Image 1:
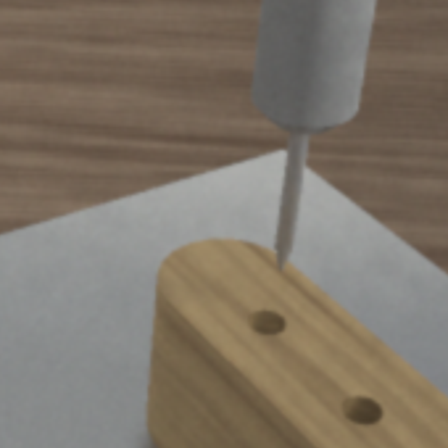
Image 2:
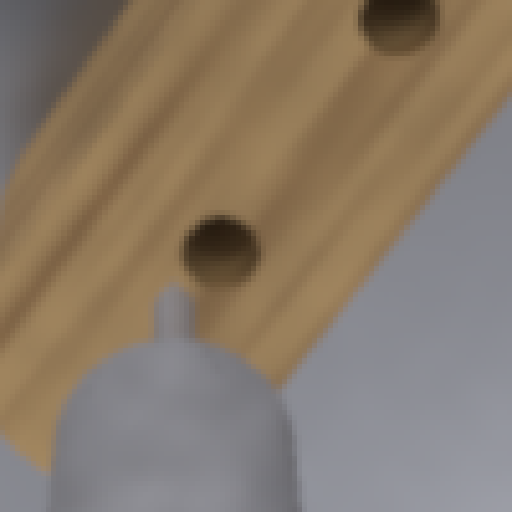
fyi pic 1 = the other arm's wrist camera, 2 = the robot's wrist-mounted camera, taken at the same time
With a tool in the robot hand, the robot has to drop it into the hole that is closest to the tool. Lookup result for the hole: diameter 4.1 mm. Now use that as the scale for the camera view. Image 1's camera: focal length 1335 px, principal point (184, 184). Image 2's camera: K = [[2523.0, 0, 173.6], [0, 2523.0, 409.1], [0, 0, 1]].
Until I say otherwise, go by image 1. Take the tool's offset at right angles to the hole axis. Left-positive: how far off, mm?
-0.6 mm
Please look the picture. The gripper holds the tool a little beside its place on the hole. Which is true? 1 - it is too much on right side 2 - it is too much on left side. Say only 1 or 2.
1
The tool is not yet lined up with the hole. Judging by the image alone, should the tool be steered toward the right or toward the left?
Toward the left
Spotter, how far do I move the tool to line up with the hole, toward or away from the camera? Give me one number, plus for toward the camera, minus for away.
+2.3 mm
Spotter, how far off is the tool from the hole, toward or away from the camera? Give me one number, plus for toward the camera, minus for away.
-2.3 mm
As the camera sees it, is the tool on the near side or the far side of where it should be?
the far side
